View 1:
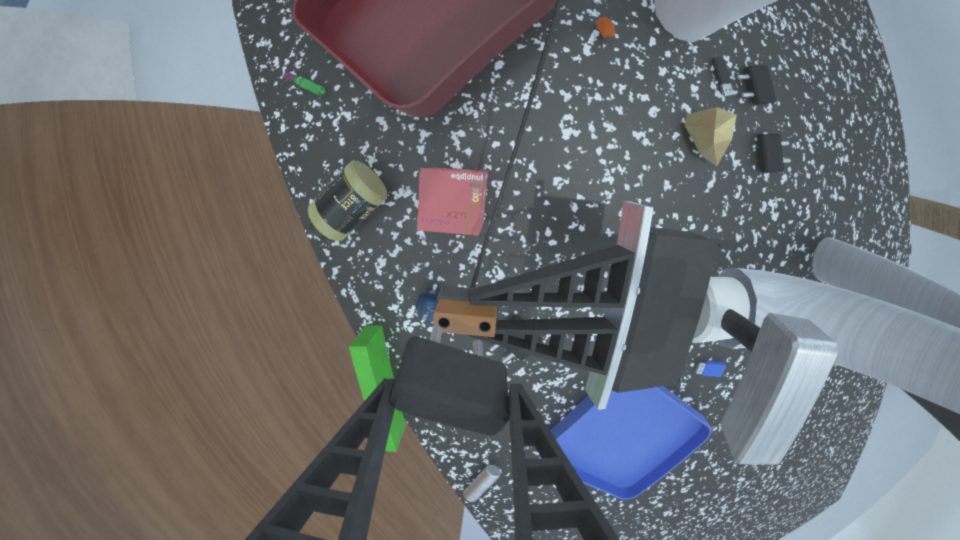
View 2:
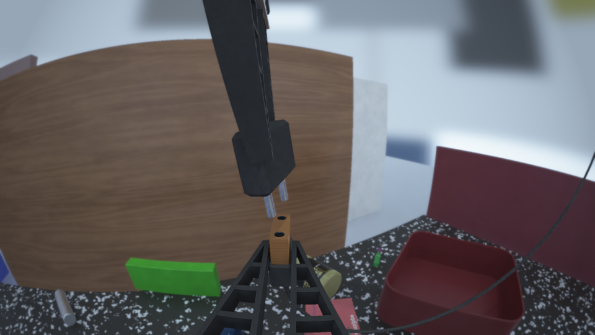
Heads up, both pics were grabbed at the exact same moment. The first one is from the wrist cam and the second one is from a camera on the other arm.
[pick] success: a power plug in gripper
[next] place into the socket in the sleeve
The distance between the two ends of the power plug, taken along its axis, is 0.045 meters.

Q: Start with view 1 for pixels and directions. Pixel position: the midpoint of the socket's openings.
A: [464, 324]

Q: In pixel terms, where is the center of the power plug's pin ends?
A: [457, 336]

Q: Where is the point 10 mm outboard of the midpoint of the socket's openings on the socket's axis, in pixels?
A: [462, 335]

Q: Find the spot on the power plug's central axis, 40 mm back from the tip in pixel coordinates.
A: [450, 404]

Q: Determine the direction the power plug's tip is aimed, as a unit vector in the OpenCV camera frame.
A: [0.01, -0.44, 0.90]

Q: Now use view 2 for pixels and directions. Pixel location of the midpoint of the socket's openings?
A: [280, 225]

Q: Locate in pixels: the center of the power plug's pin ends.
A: [278, 207]

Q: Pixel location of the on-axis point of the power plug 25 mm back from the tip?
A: [270, 164]

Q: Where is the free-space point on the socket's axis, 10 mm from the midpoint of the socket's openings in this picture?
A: [280, 209]

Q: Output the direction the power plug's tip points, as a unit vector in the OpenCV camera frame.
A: [0.15, 0.95, 0.29]

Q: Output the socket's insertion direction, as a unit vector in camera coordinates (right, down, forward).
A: [0.00, 0.97, 0.24]

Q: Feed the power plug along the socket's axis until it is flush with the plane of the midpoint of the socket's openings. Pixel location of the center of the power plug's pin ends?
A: [279, 223]

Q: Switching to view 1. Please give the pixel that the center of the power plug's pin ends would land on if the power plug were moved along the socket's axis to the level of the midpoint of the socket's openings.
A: [460, 326]

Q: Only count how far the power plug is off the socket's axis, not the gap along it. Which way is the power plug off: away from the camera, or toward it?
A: away

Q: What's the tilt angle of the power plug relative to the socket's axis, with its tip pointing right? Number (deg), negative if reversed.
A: -4.1

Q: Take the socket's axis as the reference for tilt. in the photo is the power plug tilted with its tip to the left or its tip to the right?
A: left

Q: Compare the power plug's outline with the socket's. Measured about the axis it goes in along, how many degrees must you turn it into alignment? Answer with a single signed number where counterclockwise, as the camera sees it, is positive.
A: +17.3 degrees

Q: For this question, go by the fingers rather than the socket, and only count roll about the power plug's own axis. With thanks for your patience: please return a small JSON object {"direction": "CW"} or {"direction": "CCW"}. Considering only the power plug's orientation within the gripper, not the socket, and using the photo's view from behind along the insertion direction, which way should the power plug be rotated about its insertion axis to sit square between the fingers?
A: {"direction": "CCW"}

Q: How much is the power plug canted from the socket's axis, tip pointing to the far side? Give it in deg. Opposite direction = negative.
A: -8.4

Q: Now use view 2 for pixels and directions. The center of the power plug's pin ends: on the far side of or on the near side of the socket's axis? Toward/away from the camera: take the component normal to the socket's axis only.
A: Far side

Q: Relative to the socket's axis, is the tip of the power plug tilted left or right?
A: Right
